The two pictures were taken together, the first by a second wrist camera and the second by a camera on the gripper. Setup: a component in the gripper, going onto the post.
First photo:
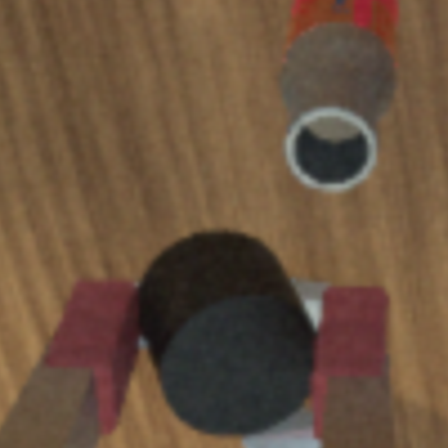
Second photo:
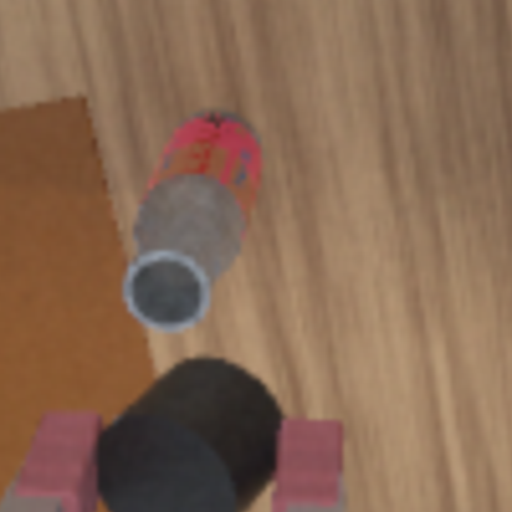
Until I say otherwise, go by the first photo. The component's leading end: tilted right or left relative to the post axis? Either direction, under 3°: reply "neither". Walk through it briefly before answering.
Leading end at (211, 298)
10 mm back along its center line: (231, 341)
If it were straight, that would be at (201, 344)
The difference has a component of 28.5 px right
At about 8.79 px/mm, that's 28.5 / 8.79 = 3.2 mm
Its back end leans asin(3.2 / 10) = 19° that way, so its leading end points left
So: Left
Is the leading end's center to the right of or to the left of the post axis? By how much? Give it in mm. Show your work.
Leading end at (211, 298), post at (331, 150)
Gap along the axis ≈ 39.1 mm
Pushed straight on, it lands at (241, 152)
Its miss has a component of 87.8 px left
Scale that way ≈ 7.12 px/mm
Offset = 87.8 / 7.12 = 12.3 mm
So: Left, 12.3 mm
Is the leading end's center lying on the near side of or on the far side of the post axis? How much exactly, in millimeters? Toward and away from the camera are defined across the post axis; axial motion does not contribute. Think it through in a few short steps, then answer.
The first photo: leading end at (211, 298), post at (331, 150)
The second photo: leading end at (220, 424), post at (166, 292)
Let g be the gap along the axis, d the offset away from the first photo's camera, and s the offset to the right in the first photo
s ≈ -12.3 mm
In the first photo it looks 18.8 mm out along the axis: 0.44 g + 0.89 d + 0.06 s = 18.8
In the second photo it looks 13.0 mm out along the axis: 0.44 g - 0.88 d + 0.17 s = 13.0
Solving: g = 39.3 mm, d = 2.5 mm
So: Far side, 2.5 mm
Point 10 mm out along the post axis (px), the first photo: (327, 183)
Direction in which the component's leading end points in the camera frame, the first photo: [-0.33, -0.46, 0.83]
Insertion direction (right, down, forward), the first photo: [0.00, -0.48, 0.88]
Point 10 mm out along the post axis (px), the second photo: (156, 322)
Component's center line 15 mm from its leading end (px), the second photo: (164, 483)
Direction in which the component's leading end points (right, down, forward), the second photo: [0.36, -0.42, 0.83]
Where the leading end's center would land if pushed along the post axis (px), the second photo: (251, 292)
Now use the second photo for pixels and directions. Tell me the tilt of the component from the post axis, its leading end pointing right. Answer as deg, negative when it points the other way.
18
